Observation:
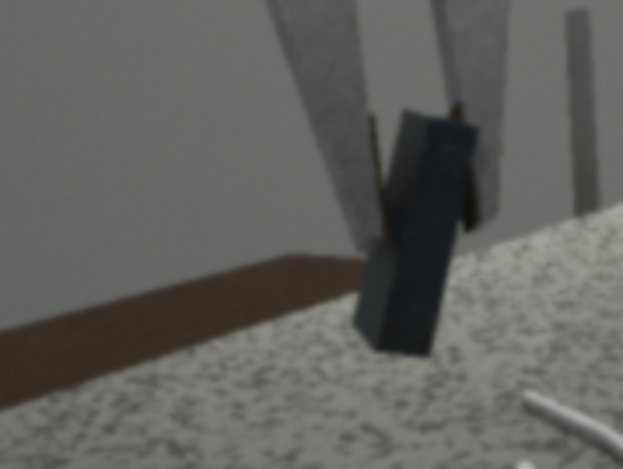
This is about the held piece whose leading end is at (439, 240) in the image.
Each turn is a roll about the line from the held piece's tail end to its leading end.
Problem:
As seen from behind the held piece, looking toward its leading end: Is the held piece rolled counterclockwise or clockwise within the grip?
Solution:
Counterclockwise
